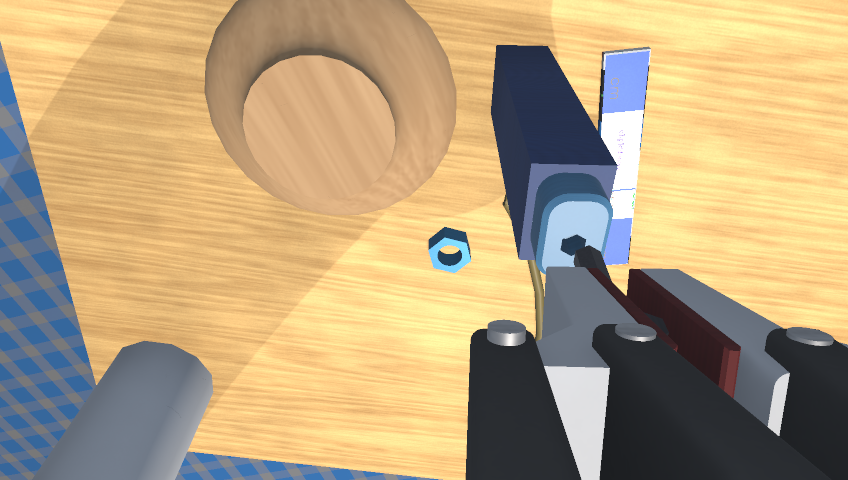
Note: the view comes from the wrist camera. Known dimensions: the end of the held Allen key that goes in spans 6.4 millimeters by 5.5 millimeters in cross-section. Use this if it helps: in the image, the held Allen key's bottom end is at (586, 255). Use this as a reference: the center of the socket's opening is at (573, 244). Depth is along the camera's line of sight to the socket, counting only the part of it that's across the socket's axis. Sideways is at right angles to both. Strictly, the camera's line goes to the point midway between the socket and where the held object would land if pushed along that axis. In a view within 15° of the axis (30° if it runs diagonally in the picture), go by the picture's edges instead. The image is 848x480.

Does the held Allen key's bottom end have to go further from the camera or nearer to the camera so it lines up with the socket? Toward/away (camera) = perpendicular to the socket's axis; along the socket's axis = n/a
further
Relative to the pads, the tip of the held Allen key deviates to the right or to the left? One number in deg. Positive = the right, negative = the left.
1
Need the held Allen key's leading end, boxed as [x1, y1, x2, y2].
[573, 244, 599, 266]
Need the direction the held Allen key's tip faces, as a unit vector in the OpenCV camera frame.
[0.05, -0.55, 0.83]
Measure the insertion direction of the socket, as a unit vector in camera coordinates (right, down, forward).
[0.04, -0.55, 0.83]
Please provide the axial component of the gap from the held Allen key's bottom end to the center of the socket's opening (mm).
9
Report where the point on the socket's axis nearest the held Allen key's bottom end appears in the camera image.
(580, 267)
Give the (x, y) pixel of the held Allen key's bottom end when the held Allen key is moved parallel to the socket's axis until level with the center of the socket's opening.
(578, 234)
